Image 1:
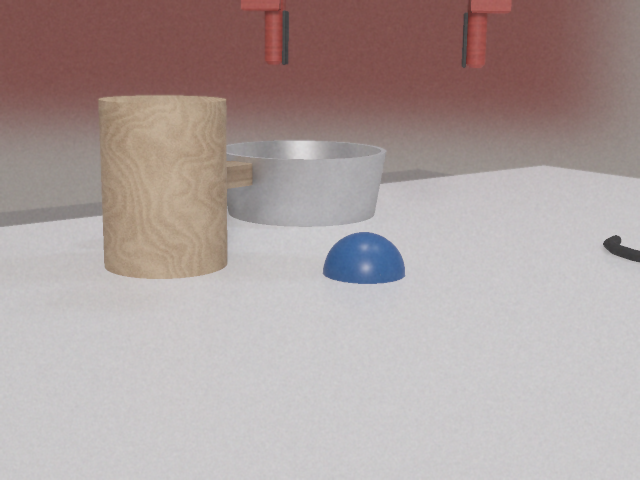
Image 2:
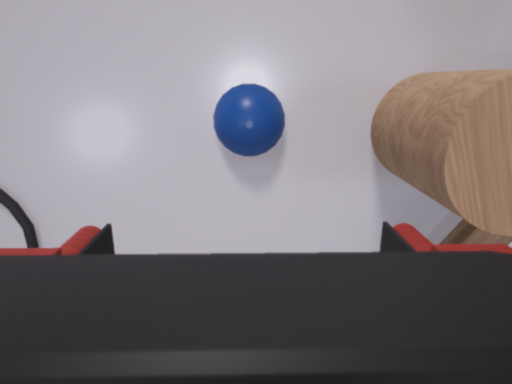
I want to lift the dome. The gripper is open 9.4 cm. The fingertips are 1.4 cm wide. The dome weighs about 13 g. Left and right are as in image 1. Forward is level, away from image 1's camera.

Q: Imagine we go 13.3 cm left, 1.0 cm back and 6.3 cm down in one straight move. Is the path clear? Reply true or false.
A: false
